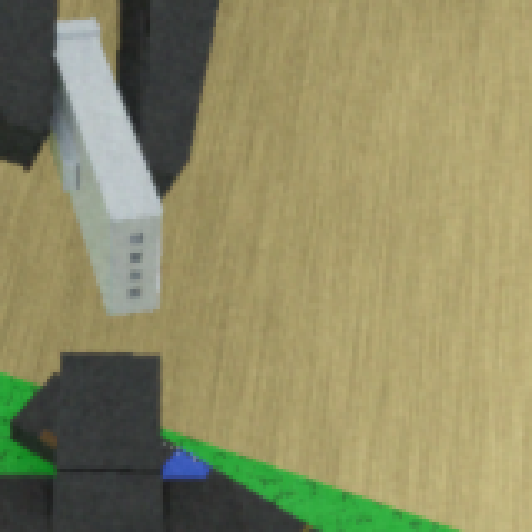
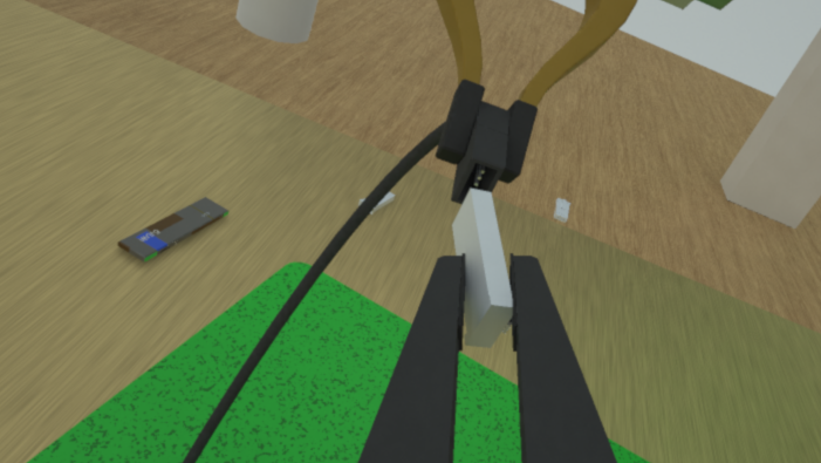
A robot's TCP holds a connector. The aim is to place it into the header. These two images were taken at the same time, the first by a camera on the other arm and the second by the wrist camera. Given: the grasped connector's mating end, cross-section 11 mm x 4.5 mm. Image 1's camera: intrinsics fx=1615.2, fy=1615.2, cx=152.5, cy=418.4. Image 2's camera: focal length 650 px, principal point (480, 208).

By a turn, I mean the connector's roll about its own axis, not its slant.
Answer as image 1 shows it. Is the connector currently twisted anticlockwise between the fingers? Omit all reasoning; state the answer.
Yes

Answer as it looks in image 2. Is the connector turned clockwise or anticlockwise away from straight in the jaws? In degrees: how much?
22° clockwise
